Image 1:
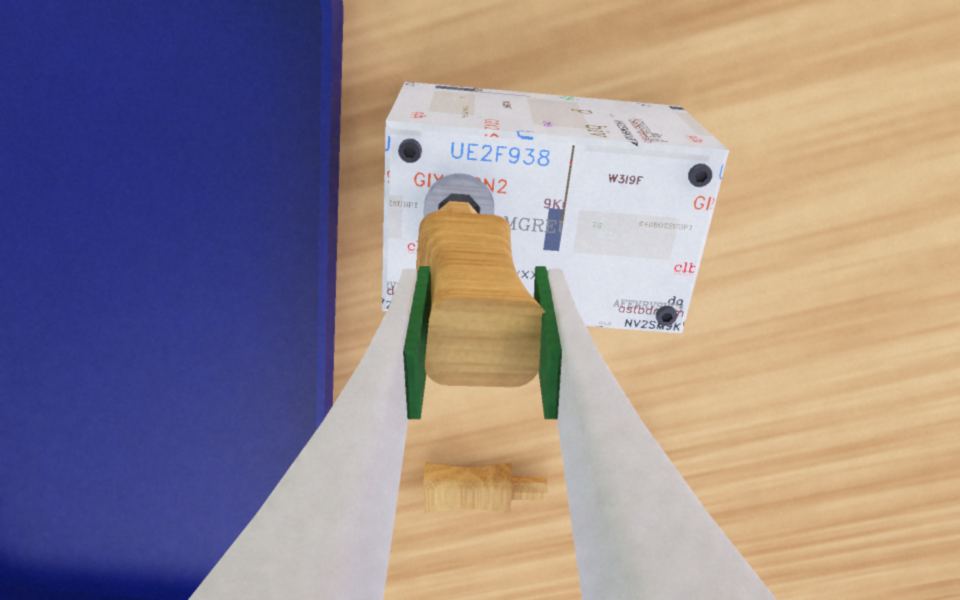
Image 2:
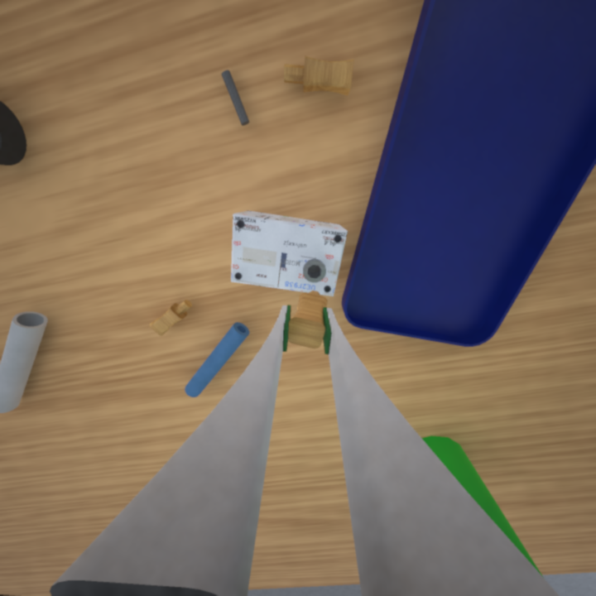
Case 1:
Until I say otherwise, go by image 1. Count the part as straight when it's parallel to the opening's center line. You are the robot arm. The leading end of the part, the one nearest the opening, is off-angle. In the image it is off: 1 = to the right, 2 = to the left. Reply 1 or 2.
2
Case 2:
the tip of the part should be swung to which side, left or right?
right
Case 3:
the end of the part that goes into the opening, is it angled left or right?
left
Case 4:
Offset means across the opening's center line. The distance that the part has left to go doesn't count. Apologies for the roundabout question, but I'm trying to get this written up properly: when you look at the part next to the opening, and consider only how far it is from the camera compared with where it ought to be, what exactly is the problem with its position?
It's too close to the camera
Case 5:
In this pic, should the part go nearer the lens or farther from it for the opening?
Farther
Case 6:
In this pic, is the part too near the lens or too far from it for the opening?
Too near
